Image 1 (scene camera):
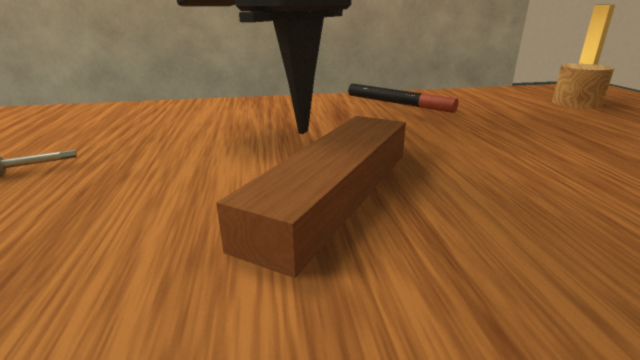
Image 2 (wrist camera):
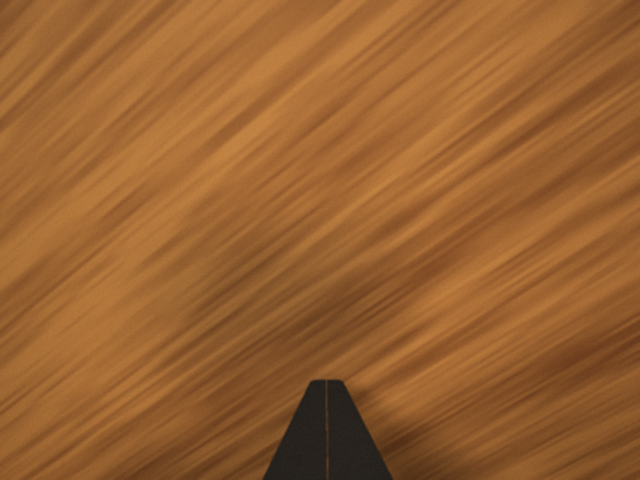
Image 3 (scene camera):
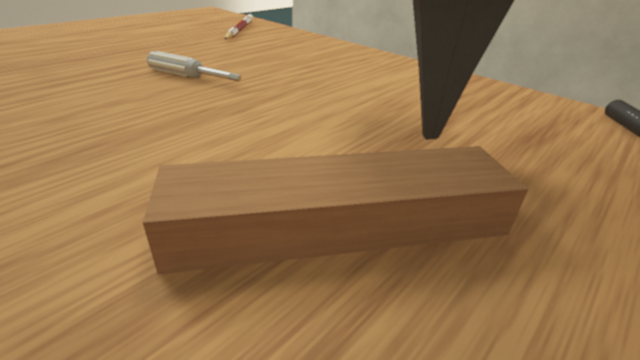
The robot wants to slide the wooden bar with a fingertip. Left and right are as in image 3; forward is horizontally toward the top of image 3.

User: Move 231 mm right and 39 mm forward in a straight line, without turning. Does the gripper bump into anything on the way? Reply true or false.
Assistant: true
